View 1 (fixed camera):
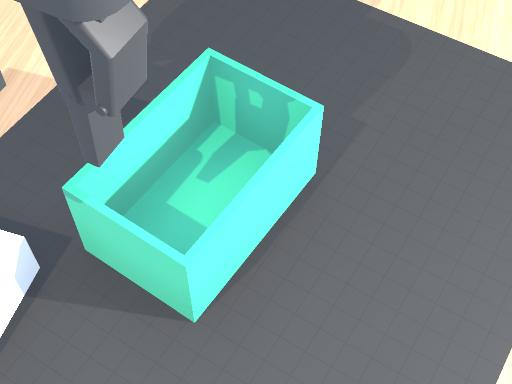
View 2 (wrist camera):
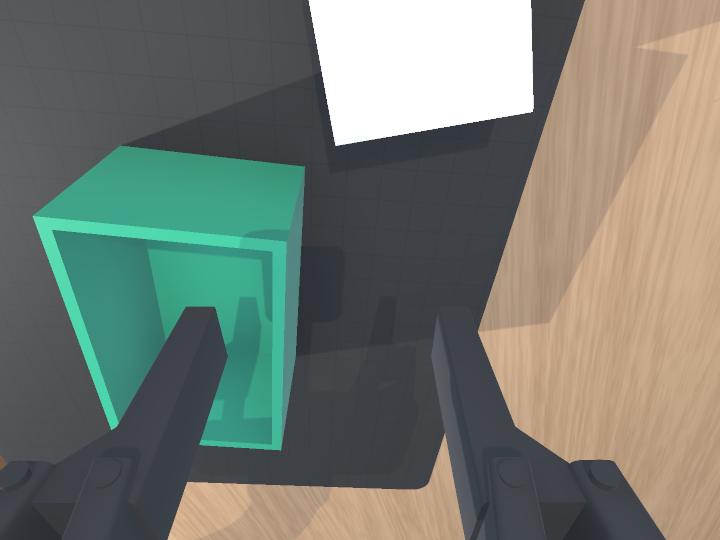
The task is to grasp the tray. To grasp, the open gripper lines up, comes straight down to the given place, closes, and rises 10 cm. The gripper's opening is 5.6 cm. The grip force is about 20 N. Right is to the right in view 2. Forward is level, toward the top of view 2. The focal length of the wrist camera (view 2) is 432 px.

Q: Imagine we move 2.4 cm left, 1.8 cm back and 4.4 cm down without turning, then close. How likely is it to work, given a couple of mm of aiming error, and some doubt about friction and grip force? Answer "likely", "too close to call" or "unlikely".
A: too close to call

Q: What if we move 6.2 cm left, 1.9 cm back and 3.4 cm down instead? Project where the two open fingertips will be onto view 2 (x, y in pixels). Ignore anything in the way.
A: (80, 305) and (239, 305)

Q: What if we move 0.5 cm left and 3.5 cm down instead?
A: (233, 257) and (403, 258)
